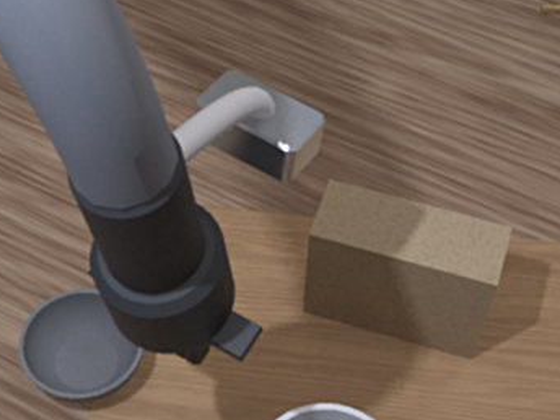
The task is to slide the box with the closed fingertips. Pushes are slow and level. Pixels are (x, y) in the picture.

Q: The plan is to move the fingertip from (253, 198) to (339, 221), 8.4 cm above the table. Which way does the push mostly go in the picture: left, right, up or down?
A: right

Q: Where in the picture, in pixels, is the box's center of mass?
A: (402, 271)

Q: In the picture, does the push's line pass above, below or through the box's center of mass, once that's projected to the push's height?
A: Through it

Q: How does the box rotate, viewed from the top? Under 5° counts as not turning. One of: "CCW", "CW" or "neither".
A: neither
